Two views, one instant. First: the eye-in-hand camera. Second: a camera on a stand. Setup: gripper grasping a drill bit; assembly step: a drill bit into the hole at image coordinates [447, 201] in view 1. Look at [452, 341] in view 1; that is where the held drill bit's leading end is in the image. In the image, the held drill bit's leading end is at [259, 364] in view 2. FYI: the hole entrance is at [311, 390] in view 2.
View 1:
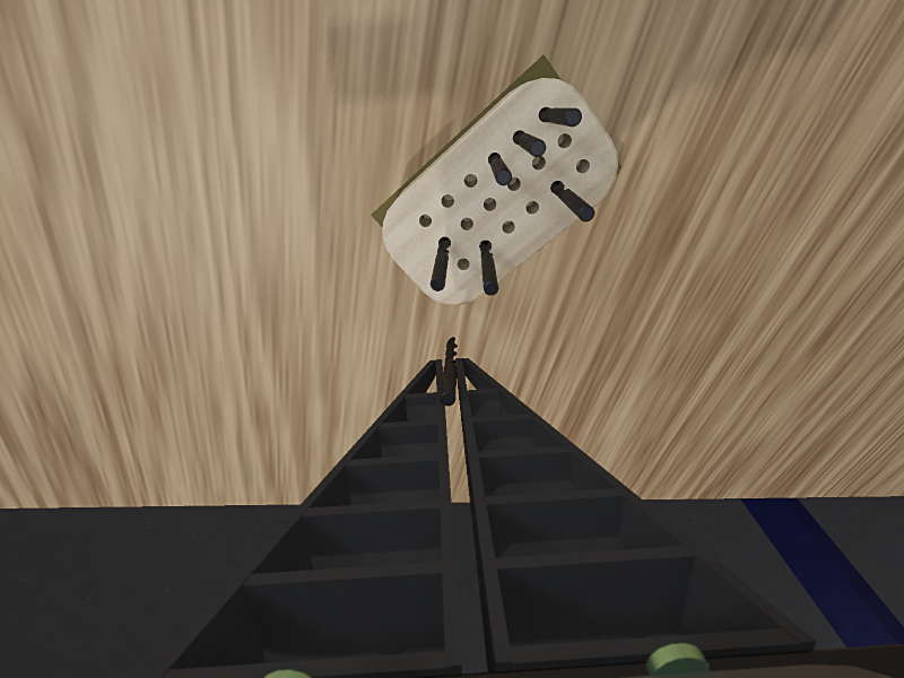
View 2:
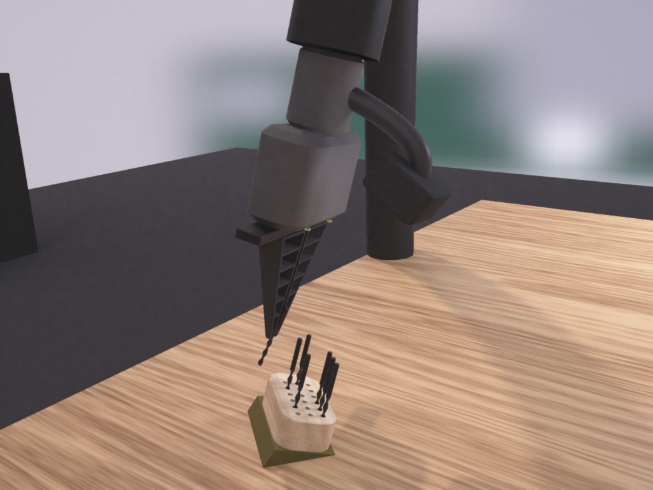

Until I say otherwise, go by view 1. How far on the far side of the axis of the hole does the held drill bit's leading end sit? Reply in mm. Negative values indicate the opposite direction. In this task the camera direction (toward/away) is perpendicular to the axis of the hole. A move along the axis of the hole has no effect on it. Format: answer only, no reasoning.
+41.4
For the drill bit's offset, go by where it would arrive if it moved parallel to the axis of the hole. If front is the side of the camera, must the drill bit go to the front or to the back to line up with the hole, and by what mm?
To the front, 41.4 mm.
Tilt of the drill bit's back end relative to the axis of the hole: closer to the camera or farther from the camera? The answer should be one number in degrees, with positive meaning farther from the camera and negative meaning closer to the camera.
-11
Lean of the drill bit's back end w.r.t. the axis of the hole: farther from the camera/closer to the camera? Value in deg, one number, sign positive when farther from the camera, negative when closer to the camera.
-11
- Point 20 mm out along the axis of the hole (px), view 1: [444, 215]
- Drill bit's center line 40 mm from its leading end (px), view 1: [448, 385]
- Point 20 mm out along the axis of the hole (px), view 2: [318, 364]
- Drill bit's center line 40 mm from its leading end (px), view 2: [281, 316]
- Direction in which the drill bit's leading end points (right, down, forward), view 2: [-0.40, 0.87, 0.29]
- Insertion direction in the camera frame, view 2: [-0.24, 0.95, 0.22]
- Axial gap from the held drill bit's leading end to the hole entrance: 2.7 mm
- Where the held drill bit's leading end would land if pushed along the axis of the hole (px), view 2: [258, 368]
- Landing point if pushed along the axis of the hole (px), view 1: [452, 337]
